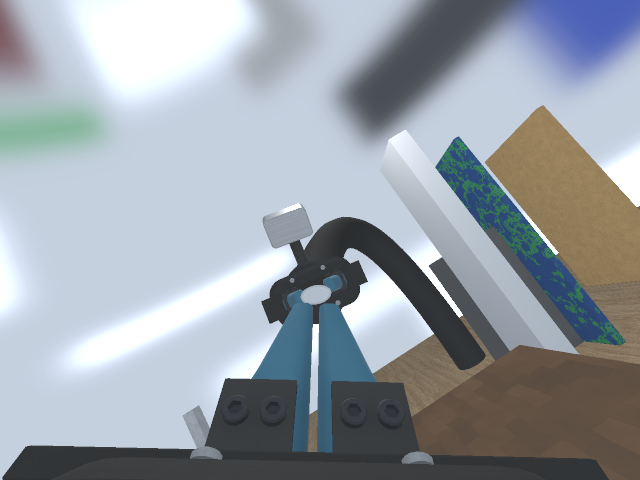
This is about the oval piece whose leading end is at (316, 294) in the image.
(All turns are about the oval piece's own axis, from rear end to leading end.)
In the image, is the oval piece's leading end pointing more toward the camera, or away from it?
Toward
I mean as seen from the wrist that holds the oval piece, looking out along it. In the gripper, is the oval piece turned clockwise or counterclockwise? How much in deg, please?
Counterclockwise, 11°
